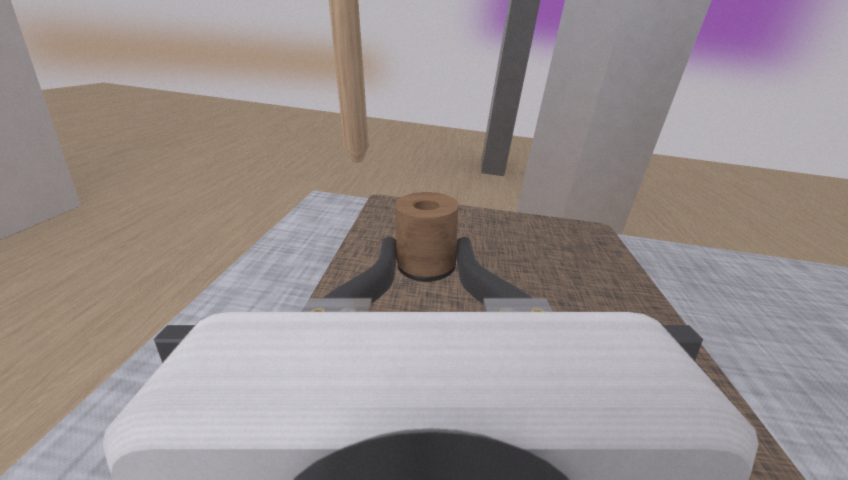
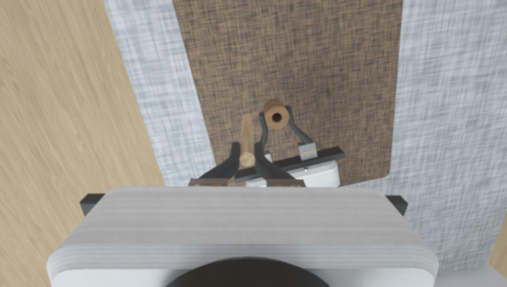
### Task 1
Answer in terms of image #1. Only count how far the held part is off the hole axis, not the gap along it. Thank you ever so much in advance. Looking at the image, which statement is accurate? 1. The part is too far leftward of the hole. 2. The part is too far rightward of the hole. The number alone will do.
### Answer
1
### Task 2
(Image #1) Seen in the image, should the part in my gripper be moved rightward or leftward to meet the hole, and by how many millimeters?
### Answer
Rightward, 23.9 mm
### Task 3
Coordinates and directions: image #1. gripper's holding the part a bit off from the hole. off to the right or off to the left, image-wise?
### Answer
to the left
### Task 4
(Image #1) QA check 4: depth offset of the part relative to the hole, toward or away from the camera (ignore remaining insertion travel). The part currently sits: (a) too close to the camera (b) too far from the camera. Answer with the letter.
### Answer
b
